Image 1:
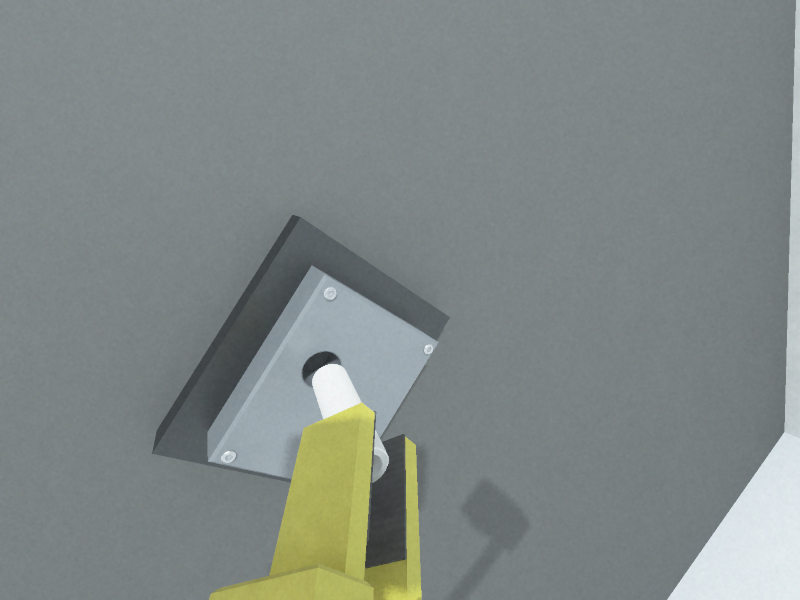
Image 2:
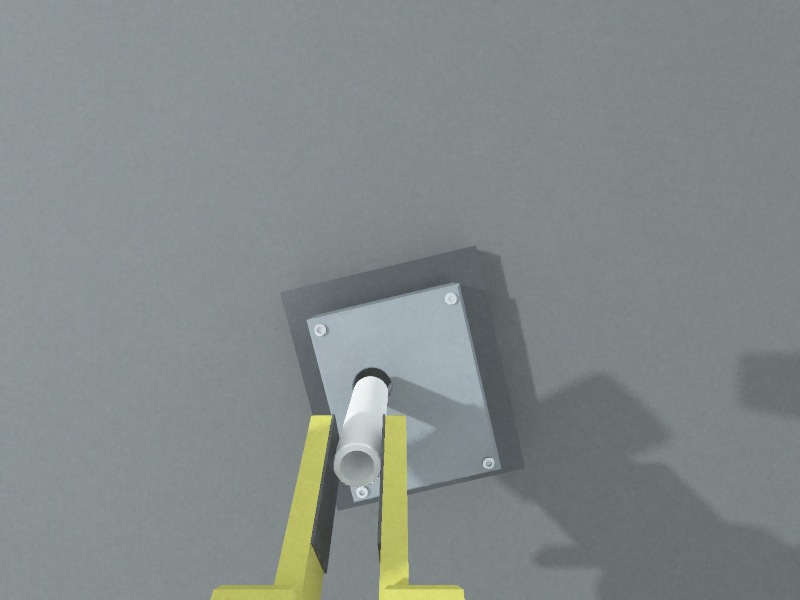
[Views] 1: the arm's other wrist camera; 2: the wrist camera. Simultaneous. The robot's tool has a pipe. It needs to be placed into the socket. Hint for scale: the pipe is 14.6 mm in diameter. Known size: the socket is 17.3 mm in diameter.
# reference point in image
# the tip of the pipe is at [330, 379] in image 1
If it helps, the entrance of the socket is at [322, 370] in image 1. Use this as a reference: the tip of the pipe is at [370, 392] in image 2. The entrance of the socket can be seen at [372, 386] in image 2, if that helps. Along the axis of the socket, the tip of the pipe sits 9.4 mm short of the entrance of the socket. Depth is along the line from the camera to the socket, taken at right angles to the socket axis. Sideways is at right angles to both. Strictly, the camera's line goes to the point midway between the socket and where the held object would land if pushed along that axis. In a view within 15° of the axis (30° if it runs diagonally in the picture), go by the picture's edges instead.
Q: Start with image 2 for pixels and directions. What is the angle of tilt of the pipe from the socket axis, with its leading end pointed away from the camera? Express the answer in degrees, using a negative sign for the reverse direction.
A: -6
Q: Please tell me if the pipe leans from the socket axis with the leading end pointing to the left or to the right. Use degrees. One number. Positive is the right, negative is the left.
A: -1
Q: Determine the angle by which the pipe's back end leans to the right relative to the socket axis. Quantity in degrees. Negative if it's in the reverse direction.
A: 1
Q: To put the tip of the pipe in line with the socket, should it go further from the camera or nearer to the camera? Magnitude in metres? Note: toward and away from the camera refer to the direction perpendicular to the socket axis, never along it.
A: Further, 0.001 m
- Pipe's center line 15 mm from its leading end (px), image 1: [338, 401]
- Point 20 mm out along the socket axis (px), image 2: [368, 402]
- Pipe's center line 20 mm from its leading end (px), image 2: [366, 416]
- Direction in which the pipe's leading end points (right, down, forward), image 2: [0.00, -0.18, 0.98]
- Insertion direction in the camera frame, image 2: [0.00, -0.08, 1.00]
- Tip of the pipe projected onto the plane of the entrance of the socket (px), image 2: [372, 385]
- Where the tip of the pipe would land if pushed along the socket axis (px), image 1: [323, 370]
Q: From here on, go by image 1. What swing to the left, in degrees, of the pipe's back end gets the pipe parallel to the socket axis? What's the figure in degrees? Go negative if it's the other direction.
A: -6
